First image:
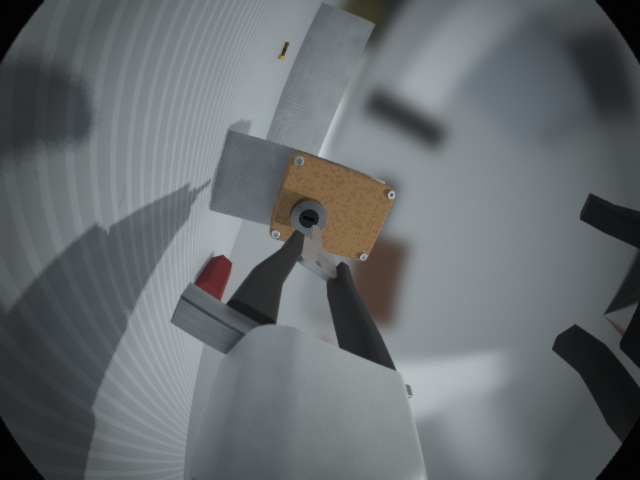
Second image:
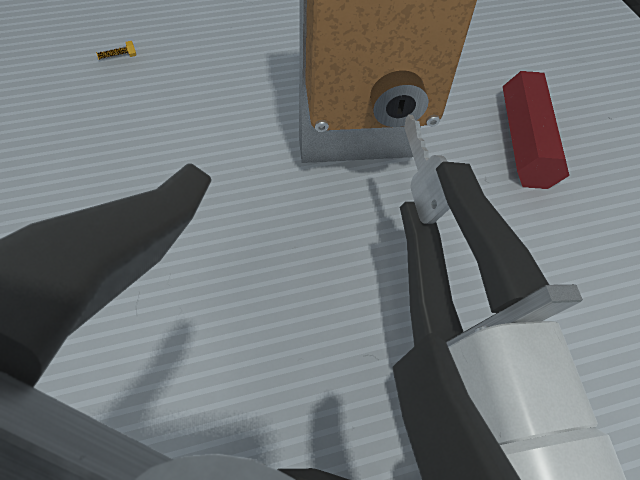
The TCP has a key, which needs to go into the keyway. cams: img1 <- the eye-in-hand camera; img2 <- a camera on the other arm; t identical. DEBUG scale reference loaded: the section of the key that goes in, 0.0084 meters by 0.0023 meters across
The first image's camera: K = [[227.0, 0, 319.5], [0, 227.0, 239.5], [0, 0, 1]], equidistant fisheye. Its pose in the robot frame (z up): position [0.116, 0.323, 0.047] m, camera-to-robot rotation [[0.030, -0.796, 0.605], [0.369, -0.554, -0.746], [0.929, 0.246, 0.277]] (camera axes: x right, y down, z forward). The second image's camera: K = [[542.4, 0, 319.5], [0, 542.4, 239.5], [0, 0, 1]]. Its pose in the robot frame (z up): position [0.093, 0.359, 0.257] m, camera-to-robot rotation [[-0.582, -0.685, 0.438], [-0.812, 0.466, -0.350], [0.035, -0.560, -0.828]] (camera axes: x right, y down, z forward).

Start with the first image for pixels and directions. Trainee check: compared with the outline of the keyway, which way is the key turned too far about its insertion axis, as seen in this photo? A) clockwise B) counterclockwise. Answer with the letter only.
A

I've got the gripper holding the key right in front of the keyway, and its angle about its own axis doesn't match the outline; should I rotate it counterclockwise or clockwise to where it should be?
Rotate it 19° counterclockwise.

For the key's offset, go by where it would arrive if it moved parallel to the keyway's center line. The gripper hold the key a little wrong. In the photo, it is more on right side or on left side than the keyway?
Right side

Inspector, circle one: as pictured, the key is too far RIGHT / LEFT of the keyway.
Right

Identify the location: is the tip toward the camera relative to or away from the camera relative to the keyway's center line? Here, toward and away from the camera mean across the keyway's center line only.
Away

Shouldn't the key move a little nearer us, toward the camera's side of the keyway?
Yes
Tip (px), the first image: (317,227)
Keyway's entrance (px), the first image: (308,218)
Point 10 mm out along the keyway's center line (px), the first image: (310,223)
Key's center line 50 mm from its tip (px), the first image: (316,269)
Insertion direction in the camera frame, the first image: [-0.16, -0.42, 0.90]
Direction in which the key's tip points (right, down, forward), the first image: [-0.01, -0.45, 0.89]
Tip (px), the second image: (409,116)
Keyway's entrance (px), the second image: (400,106)
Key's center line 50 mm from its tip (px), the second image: (439,211)
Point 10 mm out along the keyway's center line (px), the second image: (404,121)
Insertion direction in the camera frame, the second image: [-0.10, -0.83, 0.55]
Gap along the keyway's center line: 11.7 mm
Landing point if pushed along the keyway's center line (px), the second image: (404,99)
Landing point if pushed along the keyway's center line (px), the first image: (314,221)

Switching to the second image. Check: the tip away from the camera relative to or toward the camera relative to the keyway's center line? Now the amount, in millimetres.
Toward, 4.1 mm

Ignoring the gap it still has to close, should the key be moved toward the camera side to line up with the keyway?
No
